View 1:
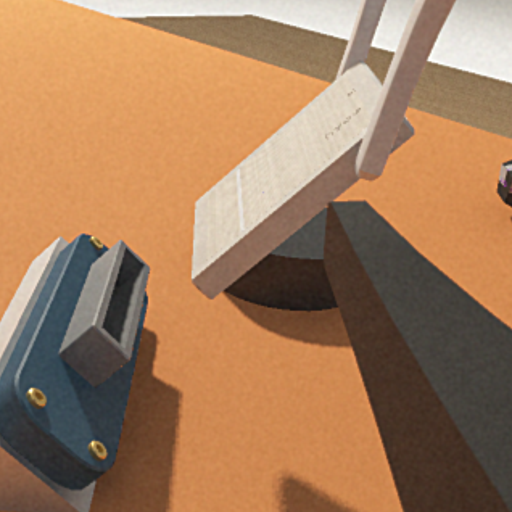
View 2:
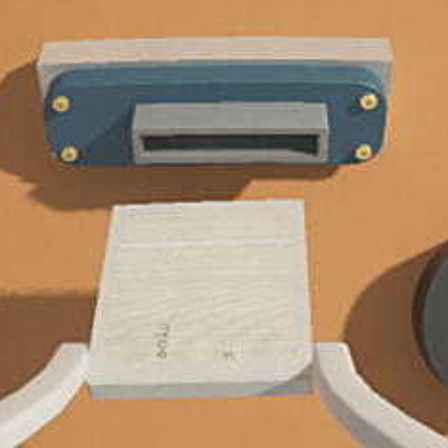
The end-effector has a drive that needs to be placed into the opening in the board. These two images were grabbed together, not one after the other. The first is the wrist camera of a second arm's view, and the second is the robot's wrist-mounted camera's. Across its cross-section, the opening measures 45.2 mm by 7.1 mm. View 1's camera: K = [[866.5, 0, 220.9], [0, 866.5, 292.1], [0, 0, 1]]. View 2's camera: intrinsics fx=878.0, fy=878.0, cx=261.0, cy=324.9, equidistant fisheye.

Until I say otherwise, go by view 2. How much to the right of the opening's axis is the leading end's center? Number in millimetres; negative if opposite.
-4.3

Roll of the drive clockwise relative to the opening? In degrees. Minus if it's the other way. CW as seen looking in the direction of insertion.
-2

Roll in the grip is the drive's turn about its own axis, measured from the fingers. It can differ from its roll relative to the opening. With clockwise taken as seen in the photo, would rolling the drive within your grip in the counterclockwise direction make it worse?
Yes

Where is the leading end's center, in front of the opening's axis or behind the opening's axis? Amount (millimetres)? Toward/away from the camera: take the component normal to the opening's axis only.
behind, 2.5 mm
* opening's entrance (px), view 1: [125, 293]
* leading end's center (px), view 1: [200, 248]
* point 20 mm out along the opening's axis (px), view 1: [186, 241]
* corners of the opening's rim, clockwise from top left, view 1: [125, 247], [144, 265], [125, 348], [101, 327]
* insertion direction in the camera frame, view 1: [-0.74, 0.60, 0.30]
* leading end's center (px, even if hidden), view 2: [208, 210]
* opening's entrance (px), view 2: [229, 145]
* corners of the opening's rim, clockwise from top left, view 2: [139, 135], [319, 134], [318, 156], [141, 157]
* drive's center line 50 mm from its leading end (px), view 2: [199, 376]
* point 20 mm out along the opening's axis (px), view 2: [227, 195]
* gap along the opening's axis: 22.7 mm
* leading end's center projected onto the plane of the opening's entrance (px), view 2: [212, 152]
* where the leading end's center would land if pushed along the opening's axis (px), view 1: [130, 307]
